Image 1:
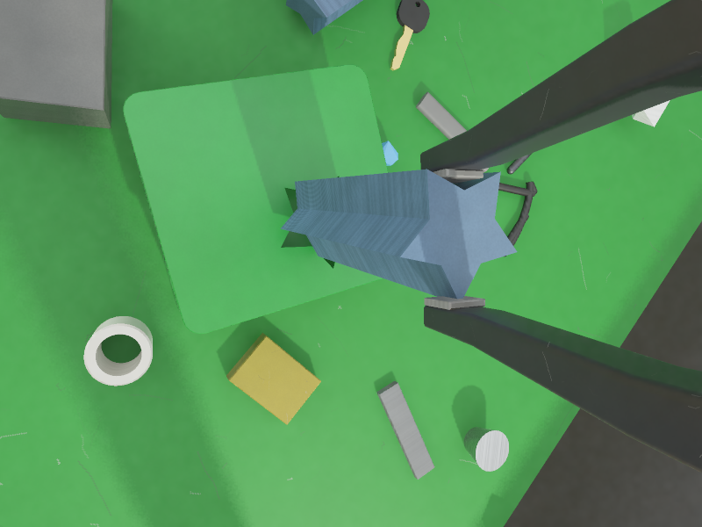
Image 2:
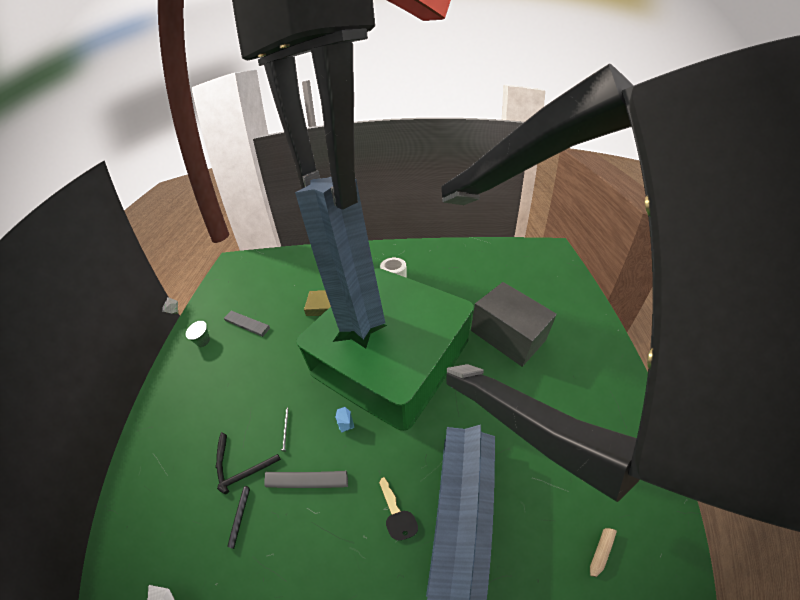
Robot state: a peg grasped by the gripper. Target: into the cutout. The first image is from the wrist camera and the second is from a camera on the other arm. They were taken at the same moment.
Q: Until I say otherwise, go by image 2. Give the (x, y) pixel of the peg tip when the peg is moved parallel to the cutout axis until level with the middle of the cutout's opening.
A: x=362, y=326

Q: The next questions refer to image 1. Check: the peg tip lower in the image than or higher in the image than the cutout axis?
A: Higher

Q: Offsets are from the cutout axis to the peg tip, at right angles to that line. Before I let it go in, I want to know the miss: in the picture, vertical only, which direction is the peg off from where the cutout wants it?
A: Up

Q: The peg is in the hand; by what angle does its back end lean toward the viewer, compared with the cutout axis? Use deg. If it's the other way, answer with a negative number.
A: -0.4

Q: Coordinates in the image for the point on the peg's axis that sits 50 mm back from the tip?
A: x=354, y=219

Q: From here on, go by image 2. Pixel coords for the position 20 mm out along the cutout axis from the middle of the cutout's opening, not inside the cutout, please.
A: x=354, y=312

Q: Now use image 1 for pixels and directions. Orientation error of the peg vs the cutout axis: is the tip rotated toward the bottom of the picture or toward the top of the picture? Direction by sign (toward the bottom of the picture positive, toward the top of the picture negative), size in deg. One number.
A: -5.2

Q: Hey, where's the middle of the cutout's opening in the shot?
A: x=321, y=221

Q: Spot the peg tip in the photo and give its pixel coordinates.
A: x=318, y=215

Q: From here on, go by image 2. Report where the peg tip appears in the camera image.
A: x=362, y=322

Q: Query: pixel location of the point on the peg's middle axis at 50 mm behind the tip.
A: x=349, y=278

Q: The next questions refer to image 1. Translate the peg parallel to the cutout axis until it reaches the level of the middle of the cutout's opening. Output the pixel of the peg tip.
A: x=314, y=216

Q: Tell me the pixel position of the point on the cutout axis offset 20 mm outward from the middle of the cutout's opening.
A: x=333, y=219

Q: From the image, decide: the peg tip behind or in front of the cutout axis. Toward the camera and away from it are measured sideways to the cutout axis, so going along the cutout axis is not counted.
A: In front

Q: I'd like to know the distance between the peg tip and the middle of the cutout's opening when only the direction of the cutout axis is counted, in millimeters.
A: 5.8 mm

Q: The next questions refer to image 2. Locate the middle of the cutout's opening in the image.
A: x=357, y=327

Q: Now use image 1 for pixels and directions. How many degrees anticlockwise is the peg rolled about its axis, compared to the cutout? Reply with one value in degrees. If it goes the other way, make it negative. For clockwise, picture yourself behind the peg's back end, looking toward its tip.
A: -12.7

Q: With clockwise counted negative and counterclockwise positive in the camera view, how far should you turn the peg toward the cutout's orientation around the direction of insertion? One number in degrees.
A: +12.7°

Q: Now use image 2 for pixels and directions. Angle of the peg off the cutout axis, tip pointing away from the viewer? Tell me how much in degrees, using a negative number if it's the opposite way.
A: -3.8
